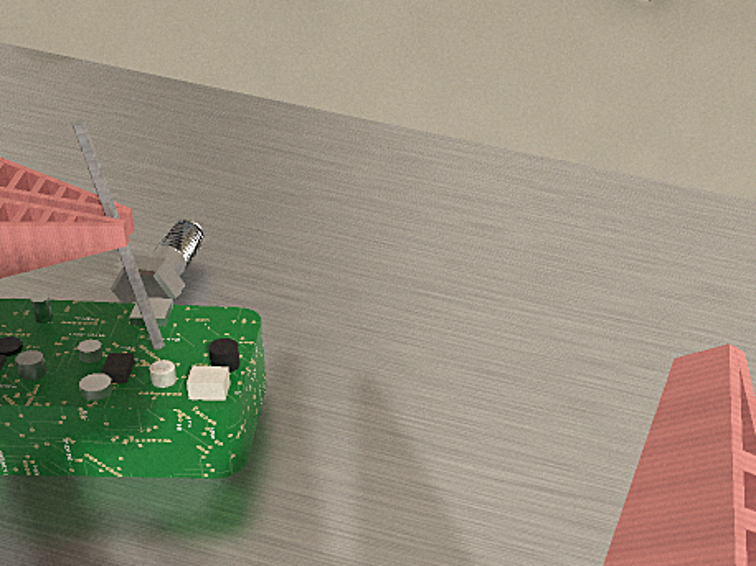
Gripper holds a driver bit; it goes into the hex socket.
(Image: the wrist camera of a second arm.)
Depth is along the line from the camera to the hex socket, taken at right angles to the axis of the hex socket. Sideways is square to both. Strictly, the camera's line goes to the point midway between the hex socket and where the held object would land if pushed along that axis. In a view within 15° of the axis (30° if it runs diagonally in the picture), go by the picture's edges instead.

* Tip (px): (159, 346)
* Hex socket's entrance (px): (162, 366)
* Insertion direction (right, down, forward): [-0.12, 0.81, 0.57]
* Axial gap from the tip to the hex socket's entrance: 7 mm
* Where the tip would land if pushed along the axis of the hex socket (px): (162, 366)
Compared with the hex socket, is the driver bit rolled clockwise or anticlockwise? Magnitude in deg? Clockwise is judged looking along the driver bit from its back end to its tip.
Unclear from this view: probably between 45.0 degrees clockwise and 10.0 degrees anticlockwise. A closer look or another angle would help.
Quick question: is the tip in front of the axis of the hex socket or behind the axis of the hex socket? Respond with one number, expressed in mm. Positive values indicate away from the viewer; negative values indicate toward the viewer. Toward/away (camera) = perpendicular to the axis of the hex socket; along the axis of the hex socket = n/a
0
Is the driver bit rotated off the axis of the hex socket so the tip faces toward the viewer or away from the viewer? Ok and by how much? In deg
Toward, 6.0 degrees
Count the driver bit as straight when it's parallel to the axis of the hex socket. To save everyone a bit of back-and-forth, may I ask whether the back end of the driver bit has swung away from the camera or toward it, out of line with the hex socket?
Away
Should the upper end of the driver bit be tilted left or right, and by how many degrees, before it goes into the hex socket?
Right, 9.1 degrees
